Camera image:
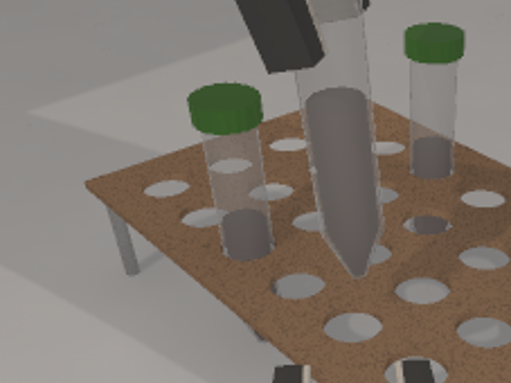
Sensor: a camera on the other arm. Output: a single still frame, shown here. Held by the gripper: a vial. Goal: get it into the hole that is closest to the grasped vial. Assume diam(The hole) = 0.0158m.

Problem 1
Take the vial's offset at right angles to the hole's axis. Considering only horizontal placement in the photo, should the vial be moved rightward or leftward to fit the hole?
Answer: It should be moved leftward.
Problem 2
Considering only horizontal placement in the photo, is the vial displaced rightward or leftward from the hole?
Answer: It's displaced rightward.
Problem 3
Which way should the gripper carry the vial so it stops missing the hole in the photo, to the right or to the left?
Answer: It should carry it to the left.
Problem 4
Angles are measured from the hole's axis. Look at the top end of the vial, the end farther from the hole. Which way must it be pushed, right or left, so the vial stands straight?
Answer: Right
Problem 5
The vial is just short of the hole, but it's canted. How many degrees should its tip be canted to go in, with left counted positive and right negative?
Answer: +4°
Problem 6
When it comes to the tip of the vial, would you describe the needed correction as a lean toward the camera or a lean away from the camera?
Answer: Toward
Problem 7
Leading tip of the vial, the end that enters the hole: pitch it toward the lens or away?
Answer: Toward the lens
